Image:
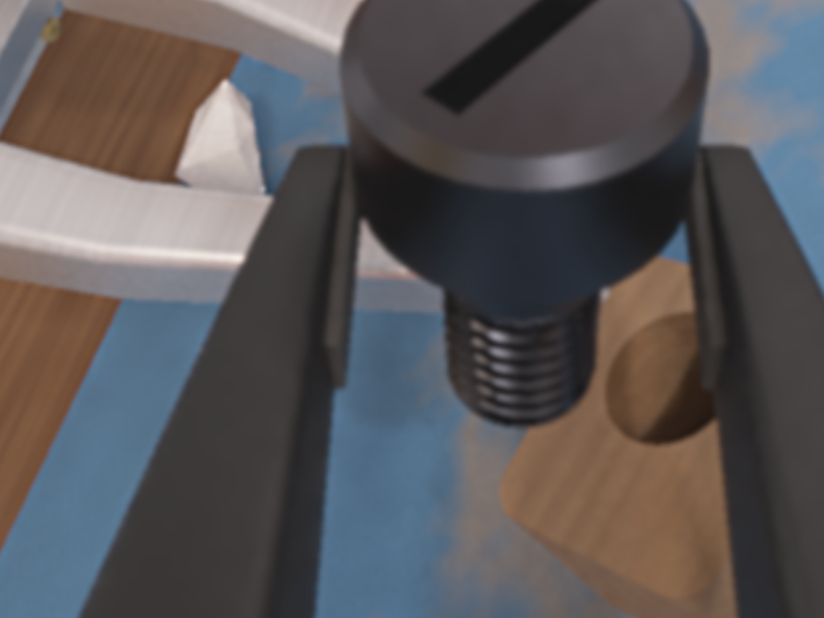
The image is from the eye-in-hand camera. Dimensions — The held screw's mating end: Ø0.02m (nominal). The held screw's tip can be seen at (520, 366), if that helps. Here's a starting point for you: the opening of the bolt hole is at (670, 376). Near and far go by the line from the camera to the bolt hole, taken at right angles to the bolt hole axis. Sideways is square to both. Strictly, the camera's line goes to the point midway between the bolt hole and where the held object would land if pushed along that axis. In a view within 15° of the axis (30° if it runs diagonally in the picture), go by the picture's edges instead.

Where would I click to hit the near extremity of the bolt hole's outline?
(714, 420)
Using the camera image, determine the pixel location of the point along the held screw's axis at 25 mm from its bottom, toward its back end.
(522, 246)
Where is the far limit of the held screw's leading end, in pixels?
(487, 316)
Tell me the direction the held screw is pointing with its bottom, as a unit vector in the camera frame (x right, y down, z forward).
[0.00, 0.72, 0.69]
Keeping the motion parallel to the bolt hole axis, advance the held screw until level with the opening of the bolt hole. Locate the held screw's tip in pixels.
(590, 437)
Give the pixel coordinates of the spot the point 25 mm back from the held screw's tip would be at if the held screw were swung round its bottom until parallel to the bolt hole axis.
(418, 263)
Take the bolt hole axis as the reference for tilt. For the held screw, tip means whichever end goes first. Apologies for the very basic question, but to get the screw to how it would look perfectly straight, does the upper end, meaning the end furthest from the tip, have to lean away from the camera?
Yes
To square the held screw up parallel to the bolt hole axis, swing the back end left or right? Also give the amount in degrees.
25° left
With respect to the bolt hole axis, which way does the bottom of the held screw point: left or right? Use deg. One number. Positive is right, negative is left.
-25
